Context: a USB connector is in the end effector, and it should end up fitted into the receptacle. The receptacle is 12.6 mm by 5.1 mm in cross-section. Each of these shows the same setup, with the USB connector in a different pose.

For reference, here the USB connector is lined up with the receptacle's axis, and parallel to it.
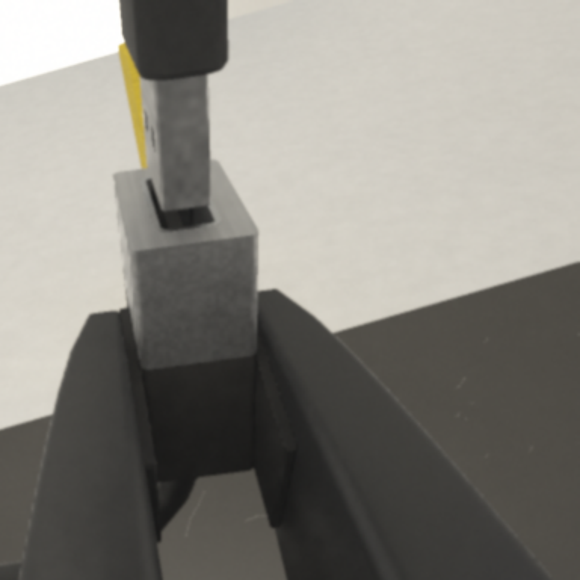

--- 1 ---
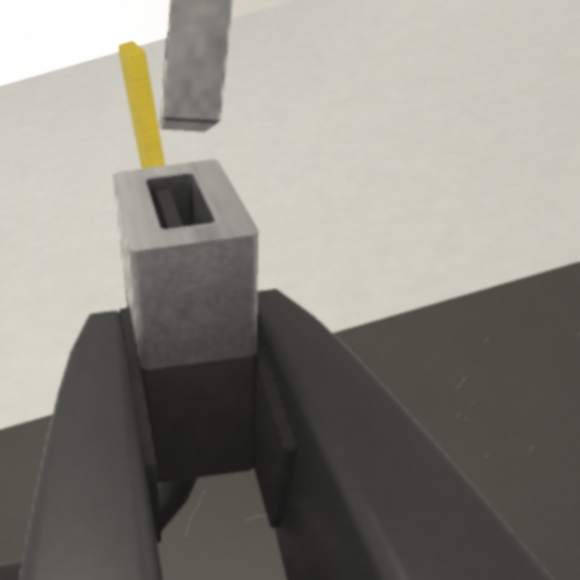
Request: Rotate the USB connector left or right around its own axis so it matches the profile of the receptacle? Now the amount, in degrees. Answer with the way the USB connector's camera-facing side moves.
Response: right, 7°
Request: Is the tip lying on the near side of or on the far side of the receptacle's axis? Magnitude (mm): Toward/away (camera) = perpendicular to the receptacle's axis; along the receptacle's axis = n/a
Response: near side, 5 mm
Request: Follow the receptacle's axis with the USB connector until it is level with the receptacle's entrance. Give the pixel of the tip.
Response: (190, 222)

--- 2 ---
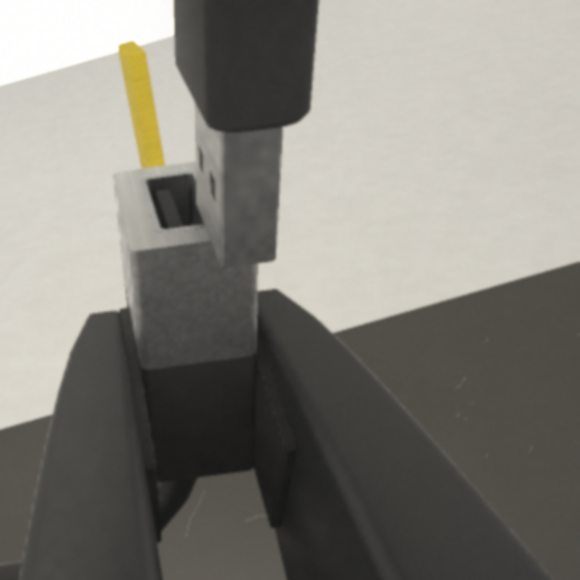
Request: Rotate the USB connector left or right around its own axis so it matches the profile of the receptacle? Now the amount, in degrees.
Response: right, 1°
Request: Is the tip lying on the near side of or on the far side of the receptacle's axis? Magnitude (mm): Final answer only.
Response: near side, 8 mm
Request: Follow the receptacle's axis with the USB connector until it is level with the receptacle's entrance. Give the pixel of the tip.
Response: (233, 235)

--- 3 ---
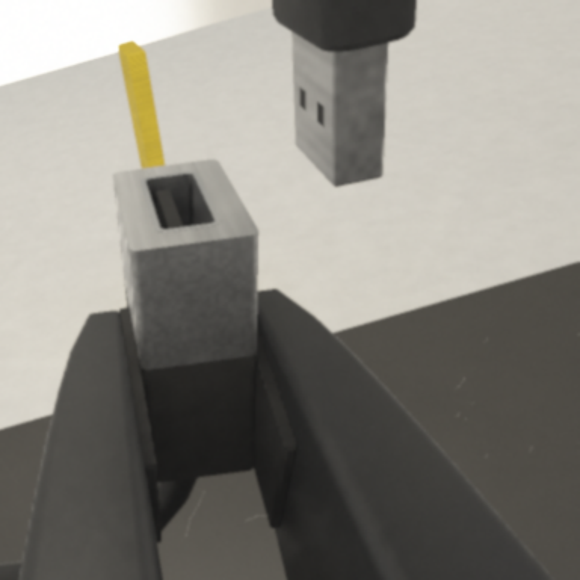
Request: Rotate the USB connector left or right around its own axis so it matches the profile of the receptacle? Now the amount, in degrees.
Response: 0°
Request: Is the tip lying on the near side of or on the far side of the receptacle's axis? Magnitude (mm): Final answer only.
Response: far side, 4 mm
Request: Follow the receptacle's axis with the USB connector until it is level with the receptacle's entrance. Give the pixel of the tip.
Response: (334, 179)

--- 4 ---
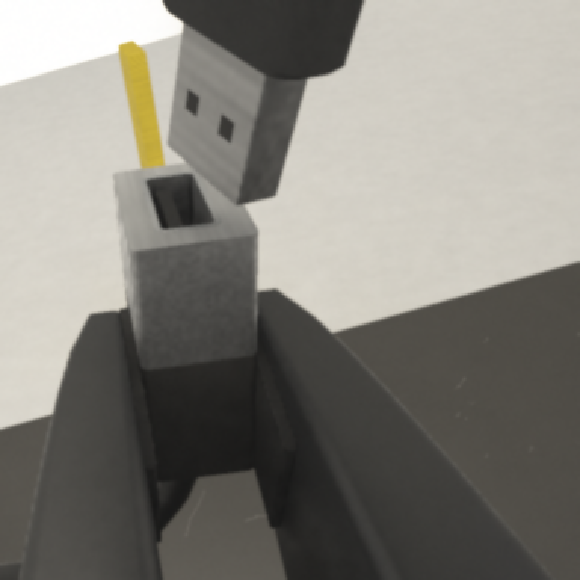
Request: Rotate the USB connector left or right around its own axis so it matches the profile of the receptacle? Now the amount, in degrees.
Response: left, 23°
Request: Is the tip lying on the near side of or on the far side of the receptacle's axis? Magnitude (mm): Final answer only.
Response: near side, 2 mm
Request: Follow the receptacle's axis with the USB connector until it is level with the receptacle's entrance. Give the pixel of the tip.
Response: (219, 203)

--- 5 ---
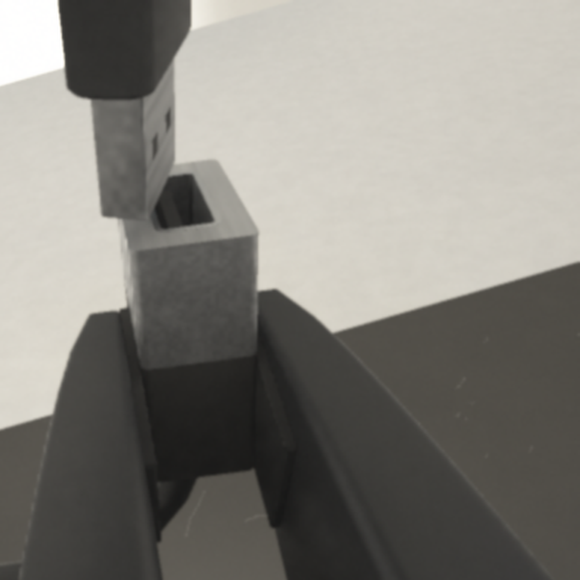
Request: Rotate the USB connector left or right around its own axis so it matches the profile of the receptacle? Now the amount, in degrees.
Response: right, 21°
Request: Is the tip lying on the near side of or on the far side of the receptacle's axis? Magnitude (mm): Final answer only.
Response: near side, 1 mm
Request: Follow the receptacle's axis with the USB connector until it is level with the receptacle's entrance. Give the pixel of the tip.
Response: (141, 205)

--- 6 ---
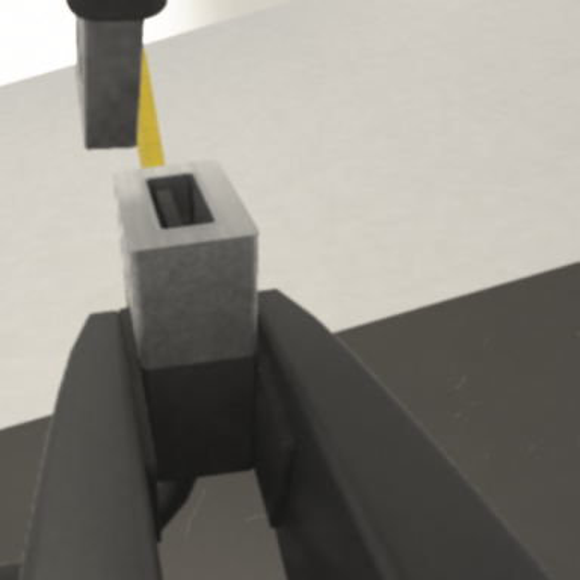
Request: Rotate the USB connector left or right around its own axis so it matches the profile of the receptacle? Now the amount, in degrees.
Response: 0°
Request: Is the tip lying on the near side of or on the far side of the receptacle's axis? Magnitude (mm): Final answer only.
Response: near side, 1 mm
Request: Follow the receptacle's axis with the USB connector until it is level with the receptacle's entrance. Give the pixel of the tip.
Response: (115, 210)

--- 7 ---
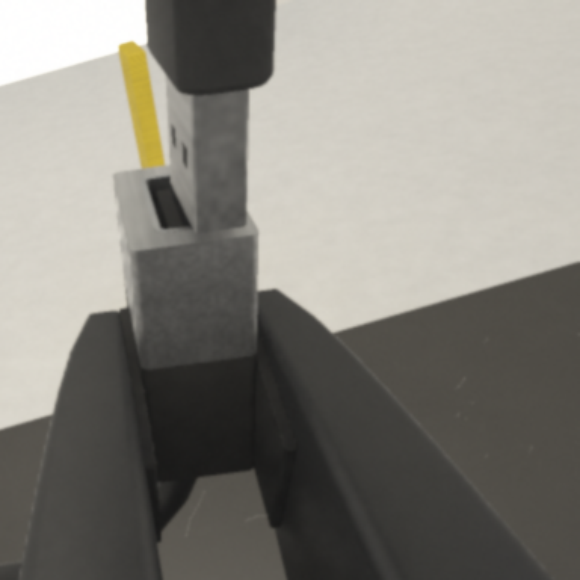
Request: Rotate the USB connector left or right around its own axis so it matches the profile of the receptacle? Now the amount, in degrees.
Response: left, 2°
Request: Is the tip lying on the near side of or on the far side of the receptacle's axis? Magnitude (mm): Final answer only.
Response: near side, 4 mm
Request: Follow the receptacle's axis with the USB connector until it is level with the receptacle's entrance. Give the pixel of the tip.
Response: (206, 217)
